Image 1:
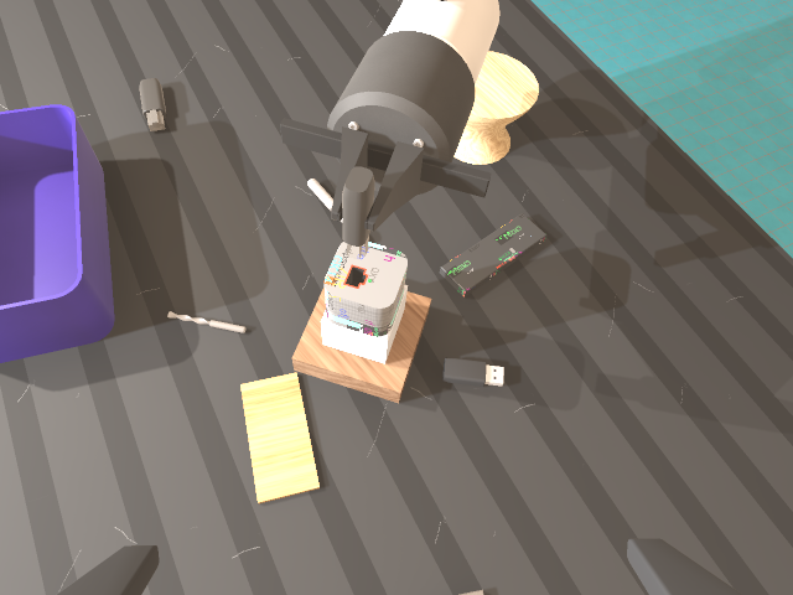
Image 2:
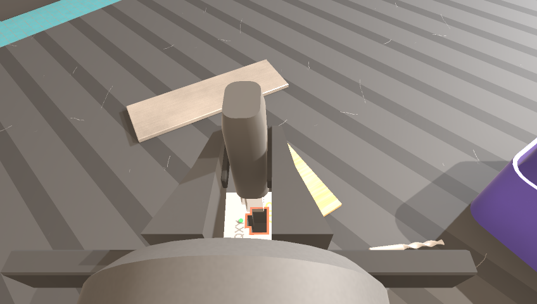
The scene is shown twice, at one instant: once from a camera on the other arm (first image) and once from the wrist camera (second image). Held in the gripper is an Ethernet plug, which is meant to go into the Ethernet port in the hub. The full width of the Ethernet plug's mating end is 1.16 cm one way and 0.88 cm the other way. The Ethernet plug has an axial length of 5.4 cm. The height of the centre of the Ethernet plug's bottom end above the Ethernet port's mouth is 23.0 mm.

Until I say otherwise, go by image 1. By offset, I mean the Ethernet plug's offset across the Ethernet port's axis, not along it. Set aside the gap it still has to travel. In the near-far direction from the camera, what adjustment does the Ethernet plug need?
Move it nearer the camera.

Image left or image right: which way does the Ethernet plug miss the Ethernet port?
Image right

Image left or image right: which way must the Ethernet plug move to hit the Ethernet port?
Image left

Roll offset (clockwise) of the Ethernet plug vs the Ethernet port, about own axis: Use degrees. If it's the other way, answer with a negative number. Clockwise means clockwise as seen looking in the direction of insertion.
1
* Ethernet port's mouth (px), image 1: [355, 276]
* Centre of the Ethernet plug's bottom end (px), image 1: [356, 249]
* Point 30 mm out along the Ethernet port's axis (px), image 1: [355, 244]
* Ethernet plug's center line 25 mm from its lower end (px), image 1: [357, 220]
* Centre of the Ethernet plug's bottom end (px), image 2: [255, 199]
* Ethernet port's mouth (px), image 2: [259, 220]
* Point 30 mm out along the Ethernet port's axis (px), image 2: [255, 185]
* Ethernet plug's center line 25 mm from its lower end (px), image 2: [250, 162]
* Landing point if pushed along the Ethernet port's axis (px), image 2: [258, 224]
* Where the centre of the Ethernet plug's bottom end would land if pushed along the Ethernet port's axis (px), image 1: [356, 274]

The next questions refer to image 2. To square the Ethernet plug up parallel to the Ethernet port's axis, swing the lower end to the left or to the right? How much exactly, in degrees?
1° left

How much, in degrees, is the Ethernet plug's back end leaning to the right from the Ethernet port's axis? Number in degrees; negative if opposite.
-1
